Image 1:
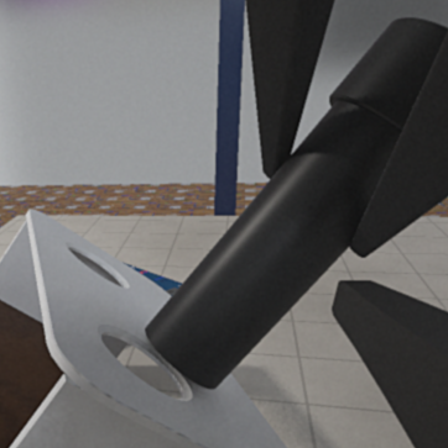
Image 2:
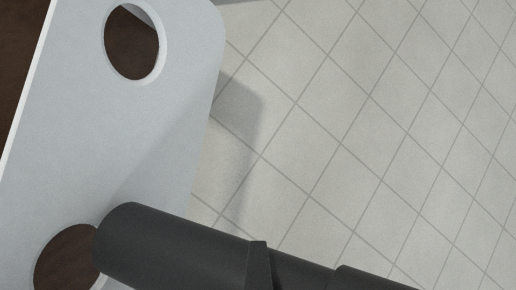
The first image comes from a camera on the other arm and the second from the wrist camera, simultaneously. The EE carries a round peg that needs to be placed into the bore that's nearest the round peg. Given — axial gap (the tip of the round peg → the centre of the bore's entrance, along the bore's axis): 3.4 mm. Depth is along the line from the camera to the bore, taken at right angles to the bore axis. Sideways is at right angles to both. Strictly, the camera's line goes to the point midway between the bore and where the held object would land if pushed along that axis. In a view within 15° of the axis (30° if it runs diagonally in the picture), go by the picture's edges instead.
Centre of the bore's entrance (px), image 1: (145, 360)
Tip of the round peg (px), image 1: (181, 356)
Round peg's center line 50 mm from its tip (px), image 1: (299, 223)
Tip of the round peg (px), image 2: (123, 238)
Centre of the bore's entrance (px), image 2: (76, 265)
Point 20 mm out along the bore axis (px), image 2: (118, 282)
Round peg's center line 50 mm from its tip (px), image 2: (238, 285)
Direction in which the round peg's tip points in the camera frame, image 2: [-0.86, -0.17, 0.47]
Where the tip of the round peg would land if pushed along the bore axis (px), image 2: (116, 235)
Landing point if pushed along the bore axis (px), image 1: (174, 364)
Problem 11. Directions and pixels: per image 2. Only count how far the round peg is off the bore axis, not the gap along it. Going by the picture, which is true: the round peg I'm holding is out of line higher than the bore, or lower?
higher
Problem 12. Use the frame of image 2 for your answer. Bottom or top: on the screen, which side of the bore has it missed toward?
top
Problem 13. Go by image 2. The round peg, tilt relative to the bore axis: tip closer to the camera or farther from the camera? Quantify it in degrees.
Closer, 2 degrees
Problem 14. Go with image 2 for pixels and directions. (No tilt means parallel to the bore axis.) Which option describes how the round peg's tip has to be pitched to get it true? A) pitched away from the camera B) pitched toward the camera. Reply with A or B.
A
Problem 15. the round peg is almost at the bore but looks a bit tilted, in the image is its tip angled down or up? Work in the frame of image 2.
its tip is angled up.
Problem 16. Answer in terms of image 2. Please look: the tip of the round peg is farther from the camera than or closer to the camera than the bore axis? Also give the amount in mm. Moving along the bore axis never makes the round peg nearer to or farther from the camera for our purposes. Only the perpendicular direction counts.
Farther, 11.3 mm
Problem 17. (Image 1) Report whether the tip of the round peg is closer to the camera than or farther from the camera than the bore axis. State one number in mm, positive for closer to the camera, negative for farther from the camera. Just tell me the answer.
-16.1
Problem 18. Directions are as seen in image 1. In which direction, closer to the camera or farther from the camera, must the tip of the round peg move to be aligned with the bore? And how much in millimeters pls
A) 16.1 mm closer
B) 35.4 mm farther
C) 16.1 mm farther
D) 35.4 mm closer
A
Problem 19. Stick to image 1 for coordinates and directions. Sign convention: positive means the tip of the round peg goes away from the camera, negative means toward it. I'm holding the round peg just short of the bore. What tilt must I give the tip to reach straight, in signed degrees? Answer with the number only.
-3
